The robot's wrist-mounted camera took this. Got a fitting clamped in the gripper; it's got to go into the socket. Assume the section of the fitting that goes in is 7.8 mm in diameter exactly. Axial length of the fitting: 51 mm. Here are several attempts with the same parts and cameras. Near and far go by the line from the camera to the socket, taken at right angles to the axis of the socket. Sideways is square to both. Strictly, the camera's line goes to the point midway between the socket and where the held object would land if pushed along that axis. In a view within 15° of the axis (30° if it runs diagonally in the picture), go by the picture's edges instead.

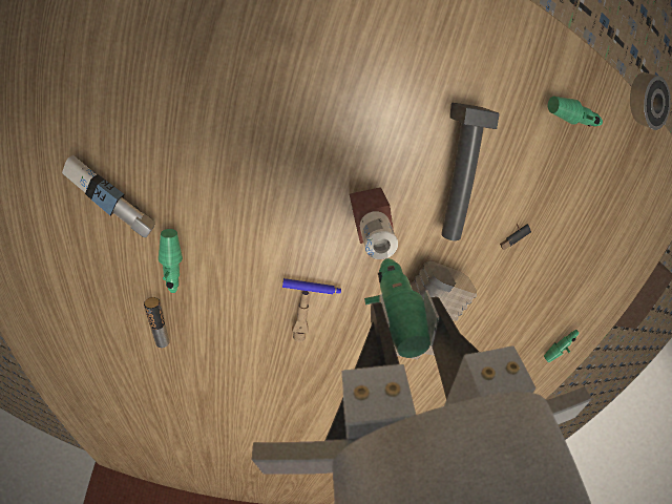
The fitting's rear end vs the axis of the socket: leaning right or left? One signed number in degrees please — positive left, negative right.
0

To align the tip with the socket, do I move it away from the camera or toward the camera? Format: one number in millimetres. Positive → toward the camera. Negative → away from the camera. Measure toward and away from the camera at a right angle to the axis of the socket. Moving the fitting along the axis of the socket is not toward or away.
0.0
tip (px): (387, 263)
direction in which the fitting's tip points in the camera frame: [-0.06, -0.55, 0.84]

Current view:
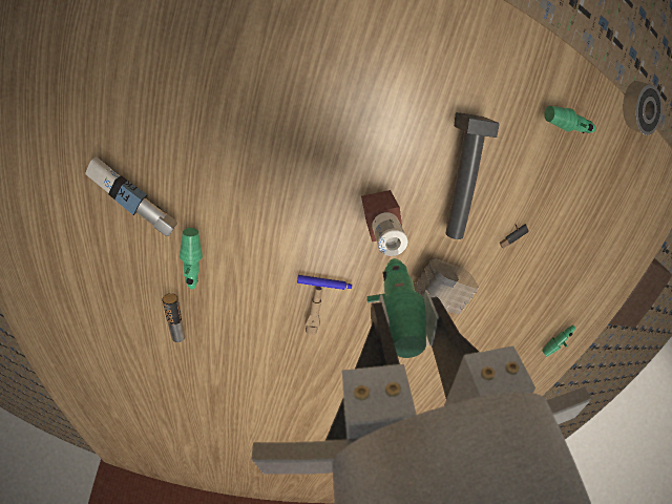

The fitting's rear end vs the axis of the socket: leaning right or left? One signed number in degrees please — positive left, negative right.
5

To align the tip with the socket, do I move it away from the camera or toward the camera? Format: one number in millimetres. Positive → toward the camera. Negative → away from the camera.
-9.6
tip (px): (394, 263)
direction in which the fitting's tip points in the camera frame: [0.04, -0.55, 0.84]
